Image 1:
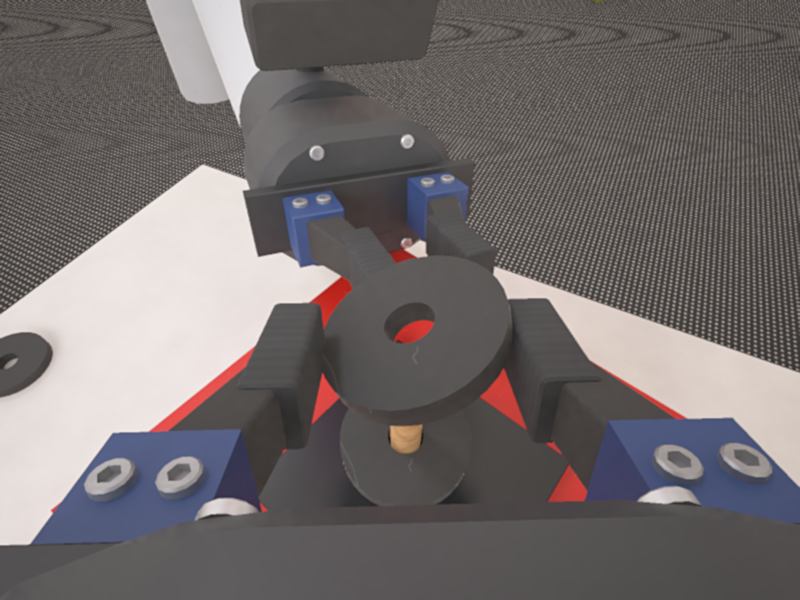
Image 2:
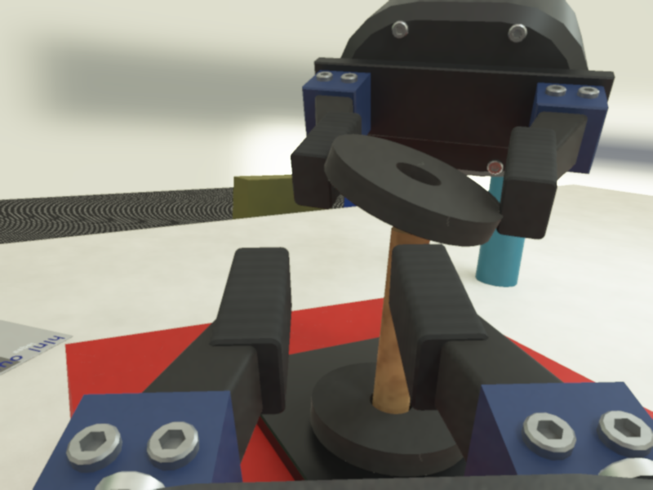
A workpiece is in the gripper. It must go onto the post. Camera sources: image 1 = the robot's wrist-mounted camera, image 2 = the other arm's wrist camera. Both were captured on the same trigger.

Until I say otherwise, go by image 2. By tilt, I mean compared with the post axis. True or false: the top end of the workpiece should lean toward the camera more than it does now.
False
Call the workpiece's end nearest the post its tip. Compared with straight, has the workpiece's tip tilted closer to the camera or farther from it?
Farther from the camera.
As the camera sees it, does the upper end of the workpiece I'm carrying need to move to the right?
No
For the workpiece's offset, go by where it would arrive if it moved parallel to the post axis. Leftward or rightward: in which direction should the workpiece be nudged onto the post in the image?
Rightward
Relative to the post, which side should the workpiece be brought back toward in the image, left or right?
Right
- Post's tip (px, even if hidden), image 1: [409, 360]
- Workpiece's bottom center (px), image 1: [417, 340]
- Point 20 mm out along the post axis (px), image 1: [412, 308]
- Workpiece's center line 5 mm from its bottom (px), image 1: [410, 325]
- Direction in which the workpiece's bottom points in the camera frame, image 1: [0.33, 0.68, 0.66]
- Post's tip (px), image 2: [411, 230]
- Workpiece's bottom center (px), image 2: [407, 197]
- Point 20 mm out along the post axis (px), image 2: [420, 145]
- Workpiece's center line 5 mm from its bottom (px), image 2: [416, 178]
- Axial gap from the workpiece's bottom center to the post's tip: 7.8 mm
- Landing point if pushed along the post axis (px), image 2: [403, 229]
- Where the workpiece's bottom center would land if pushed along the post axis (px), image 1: [416, 358]
